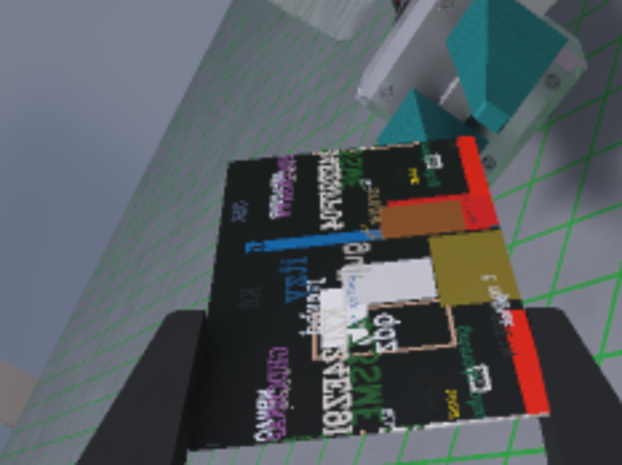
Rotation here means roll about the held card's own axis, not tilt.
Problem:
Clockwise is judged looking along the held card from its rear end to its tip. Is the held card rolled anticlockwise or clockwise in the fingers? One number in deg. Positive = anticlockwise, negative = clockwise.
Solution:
4.9
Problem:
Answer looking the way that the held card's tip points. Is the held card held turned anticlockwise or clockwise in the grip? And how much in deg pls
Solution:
anticlockwise, 4.9°
